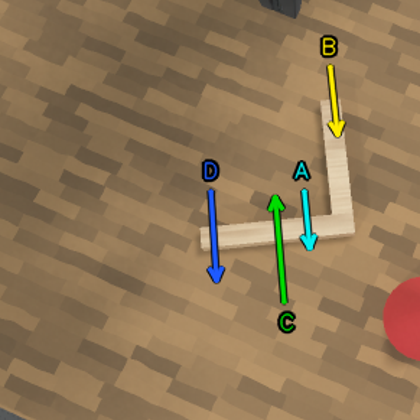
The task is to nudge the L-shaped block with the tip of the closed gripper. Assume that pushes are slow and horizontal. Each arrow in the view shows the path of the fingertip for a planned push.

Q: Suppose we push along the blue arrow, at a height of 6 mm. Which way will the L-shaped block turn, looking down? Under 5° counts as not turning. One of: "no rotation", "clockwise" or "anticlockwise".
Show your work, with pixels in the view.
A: The push goes from (210, 191) to (216, 280).
In the view, it goes mostly down.
The center of mass is at (304, 198).
The push's line passes left of the center of mass.
Pushing down, left of the center of mass, turns it counterclockwise.
Answer: anticlockwise
